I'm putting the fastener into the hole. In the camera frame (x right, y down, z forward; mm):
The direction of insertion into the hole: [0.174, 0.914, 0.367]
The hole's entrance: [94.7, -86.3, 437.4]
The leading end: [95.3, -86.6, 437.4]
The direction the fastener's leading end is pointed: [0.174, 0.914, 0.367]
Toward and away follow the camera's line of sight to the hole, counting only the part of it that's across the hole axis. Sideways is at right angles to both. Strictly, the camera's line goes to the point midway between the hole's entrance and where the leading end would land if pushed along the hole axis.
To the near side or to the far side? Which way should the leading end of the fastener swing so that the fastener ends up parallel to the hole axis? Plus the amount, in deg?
0.0 degrees
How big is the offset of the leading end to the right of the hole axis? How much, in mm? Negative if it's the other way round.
1
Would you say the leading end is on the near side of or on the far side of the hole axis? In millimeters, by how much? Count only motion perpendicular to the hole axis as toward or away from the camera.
0 mm
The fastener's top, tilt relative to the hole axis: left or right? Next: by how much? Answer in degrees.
0.0 degrees
